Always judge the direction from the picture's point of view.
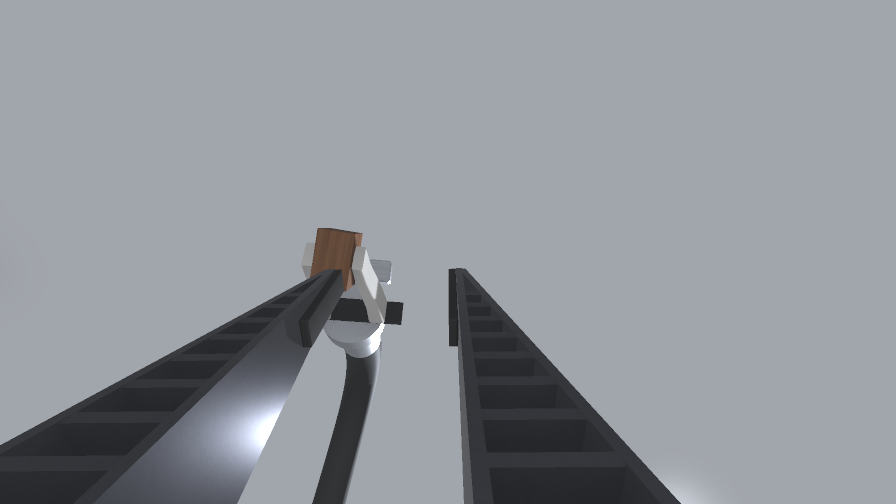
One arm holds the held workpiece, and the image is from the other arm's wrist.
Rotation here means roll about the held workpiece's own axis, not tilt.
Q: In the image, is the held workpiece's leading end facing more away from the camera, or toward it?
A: toward
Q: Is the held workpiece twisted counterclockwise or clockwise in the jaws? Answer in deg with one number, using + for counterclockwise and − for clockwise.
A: -5
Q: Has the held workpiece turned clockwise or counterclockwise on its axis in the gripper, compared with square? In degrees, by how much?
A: clockwise, 5°
